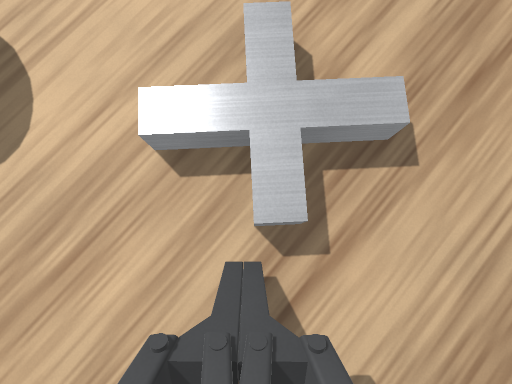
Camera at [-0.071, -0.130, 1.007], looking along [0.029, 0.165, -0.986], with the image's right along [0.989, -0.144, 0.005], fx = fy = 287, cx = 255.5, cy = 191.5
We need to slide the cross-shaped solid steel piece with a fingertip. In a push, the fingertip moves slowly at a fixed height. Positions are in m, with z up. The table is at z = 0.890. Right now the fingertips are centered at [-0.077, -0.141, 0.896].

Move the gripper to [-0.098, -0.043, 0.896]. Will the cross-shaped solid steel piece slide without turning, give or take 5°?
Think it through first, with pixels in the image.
The push goes from [243, 273] to [162, 46].
In the image, it goes mostly up.
The center of mass is at [271, 115].
The push's line passes left of the center of mass.
Pushing up, left of the center of mass, turns it clockwise.
Answer: No.
